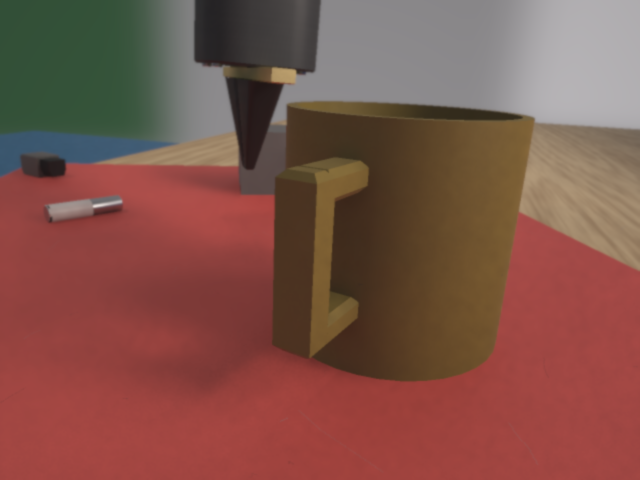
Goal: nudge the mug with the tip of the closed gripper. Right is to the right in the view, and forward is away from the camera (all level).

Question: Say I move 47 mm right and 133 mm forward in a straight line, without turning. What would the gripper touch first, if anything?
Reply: The block
